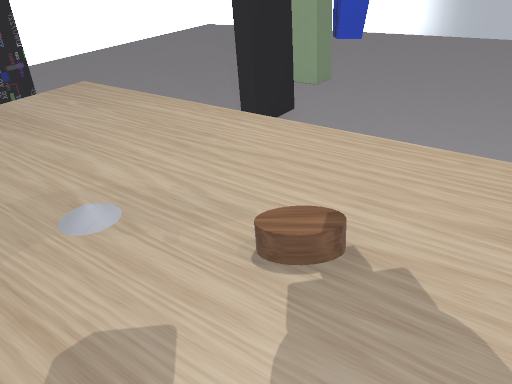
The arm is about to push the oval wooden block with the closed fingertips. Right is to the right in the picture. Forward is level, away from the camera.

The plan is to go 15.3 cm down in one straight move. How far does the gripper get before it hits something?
About 14.6 cm
